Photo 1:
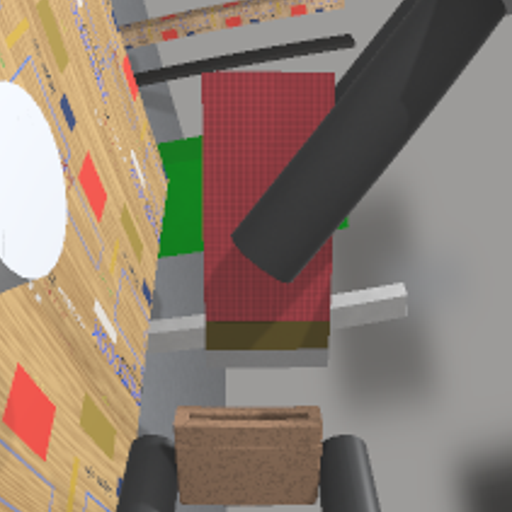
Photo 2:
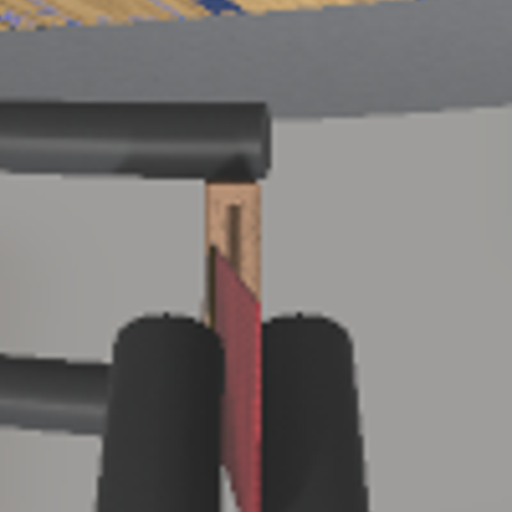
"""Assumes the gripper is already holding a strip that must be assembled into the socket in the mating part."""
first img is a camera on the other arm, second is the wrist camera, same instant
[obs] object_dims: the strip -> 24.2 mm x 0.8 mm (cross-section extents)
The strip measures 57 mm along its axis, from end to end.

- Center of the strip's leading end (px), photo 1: (267, 367)
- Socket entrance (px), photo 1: (248, 416)
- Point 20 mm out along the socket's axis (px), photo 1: (248, 335)
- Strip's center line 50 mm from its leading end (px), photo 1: (268, 112)
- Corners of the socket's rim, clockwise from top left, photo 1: (189, 413), (306, 413), (307, 418), (188, 418)
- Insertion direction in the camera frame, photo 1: [0.00, 0.99, 0.17]
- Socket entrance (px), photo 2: (234, 288)
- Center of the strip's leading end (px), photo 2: (211, 329)
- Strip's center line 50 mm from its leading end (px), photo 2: (248, 416)
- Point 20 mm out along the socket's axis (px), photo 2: (240, 308)
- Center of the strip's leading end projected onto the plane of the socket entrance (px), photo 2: (208, 313)
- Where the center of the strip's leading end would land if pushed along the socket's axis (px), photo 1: (266, 425)
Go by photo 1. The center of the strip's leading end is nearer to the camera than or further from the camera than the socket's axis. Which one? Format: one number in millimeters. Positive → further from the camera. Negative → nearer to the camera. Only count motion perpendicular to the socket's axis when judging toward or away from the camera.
-3.6
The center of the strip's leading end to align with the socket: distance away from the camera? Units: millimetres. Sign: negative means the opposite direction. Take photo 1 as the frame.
+3.6
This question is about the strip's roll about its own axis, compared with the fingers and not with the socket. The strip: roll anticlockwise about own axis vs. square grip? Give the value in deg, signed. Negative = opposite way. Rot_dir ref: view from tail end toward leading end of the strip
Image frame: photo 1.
0
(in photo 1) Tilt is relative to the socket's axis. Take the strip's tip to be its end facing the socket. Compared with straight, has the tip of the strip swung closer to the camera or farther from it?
closer
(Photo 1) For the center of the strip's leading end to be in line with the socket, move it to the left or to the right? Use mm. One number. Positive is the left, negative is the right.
+3.8
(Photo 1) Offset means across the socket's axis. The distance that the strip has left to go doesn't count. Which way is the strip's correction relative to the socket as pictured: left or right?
Left
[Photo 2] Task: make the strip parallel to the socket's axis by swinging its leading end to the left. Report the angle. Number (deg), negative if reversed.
-3
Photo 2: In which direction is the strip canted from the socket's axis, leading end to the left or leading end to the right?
Left
